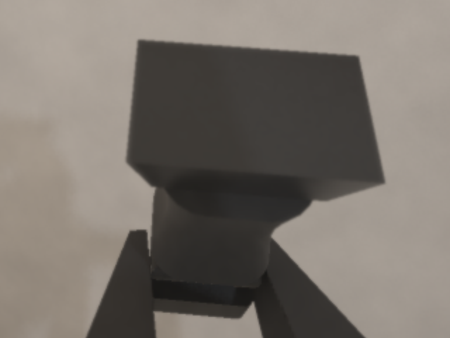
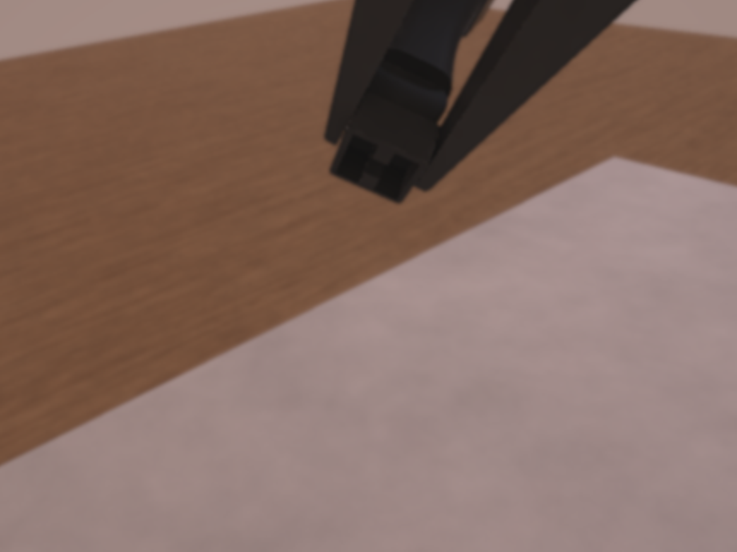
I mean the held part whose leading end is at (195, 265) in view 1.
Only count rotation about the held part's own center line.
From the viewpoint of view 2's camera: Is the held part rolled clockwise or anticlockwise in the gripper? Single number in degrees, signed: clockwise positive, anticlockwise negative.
-5
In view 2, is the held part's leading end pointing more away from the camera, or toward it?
toward
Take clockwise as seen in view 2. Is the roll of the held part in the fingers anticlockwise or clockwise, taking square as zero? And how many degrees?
anticlockwise, 5°
